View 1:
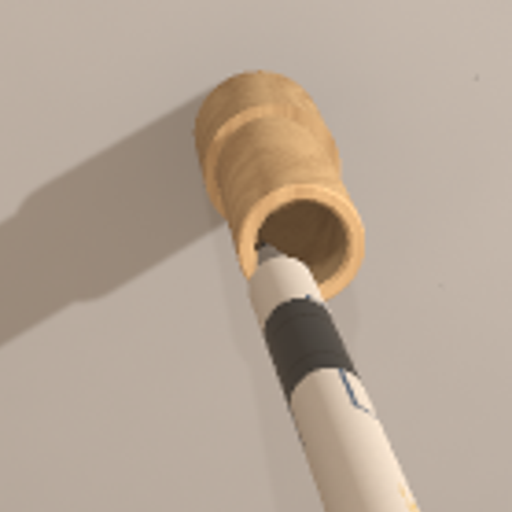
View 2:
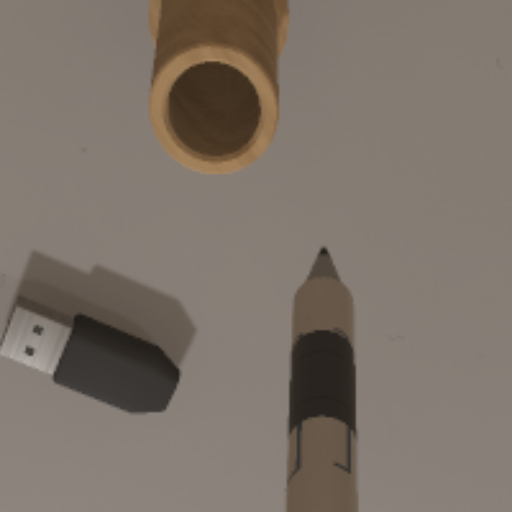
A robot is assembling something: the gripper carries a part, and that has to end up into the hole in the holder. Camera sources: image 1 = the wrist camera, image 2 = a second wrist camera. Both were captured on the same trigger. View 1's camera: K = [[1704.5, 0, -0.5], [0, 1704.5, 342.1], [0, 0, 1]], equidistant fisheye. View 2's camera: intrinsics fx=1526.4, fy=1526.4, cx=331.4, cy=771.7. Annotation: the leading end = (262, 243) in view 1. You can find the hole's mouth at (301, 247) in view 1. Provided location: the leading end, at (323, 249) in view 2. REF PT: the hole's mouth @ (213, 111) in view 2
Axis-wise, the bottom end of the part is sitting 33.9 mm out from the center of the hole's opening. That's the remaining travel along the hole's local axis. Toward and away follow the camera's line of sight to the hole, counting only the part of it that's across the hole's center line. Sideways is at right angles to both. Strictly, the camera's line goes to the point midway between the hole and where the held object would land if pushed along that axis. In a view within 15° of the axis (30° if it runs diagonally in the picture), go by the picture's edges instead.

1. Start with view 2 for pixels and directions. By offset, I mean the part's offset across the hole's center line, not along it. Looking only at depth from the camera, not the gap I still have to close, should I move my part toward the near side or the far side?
Toward the near side.
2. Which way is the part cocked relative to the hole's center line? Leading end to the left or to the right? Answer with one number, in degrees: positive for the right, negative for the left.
1.9
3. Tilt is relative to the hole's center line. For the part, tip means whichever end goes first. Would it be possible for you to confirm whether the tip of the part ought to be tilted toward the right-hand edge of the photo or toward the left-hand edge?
It ought to be tilted toward the left-hand edge.
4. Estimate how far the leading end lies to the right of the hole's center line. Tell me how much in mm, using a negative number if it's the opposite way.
15.3
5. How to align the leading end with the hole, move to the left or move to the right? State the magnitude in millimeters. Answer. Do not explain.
15.3 mm left
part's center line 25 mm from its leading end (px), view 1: (294, 320)
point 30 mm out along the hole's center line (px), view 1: (331, 324)
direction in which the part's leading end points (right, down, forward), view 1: [0.00, -0.40, 0.92]
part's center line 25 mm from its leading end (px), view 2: (322, 346)
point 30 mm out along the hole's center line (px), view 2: (209, 201)
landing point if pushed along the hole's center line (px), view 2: (316, 144)
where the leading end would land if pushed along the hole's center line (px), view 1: (237, 165)
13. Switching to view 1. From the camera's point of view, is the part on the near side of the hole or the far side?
The near side.
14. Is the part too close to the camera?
Yes.
